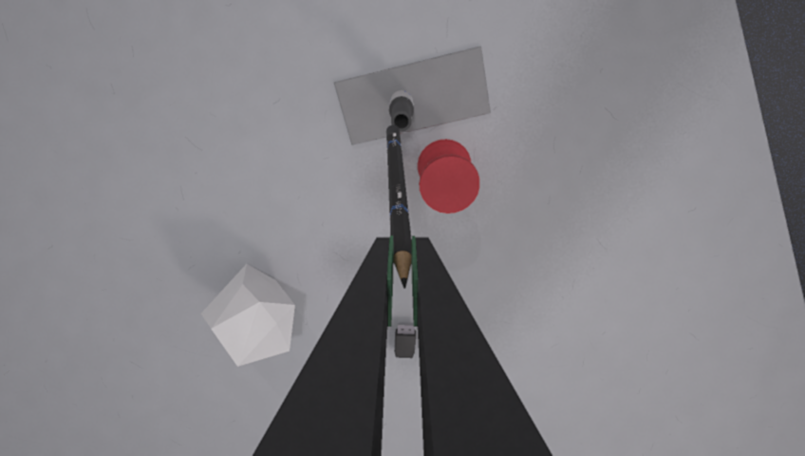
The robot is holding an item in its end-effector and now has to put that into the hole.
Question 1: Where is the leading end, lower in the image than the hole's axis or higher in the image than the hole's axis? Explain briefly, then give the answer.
Leading end at [392, 130], hole at [401, 121]
Gap along the axis ≈ 8.8 mm
Pushed straight in, it lands at [393, 126]
Its miss has a component of 5.6 px toward the bottom of the picture
Scale that way ≈ 1.83 px/mm
Offset = 5.6 / 1.83 = 3.1 mm
Answer: lower

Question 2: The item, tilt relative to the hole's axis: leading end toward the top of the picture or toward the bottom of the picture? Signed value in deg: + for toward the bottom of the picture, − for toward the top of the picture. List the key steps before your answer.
Leading end at [392, 130]
50 mm back along its center line: [395, 171]
If it were straight, that would be at [390, 158]
The difference has a component of 13.9 px toward the bottom of the picture
At about 2.23 px/mm, that's 13.9 / 2.23 = 6.2 mm
Its rear end leans asin(6.2 / 50) = 7° that way, so its leading end points toward the top of the picture
Answer: -7

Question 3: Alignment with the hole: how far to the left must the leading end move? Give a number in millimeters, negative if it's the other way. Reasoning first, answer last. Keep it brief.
Leading end at [392, 130], hole at [401, 121]
Gap along the axis ≈ 8.8 mm
Pushed straight in, it lands at [393, 126]
Its miss has a component of 8.2 px to the left
Scale that way ≈ 1.83 px/mm
Offset = 8.2 / 1.83 = 4.5 mm
Answer: -4.5

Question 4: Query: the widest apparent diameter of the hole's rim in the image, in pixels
15 px

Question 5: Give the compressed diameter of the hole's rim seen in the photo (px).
15 px

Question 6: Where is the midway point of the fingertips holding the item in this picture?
[402, 256]

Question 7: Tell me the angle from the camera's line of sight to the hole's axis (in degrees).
12°

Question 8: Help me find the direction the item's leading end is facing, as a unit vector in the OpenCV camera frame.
[-0.05, -0.54, 0.84]

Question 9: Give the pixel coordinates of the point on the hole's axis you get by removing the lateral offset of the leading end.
[401, 125]
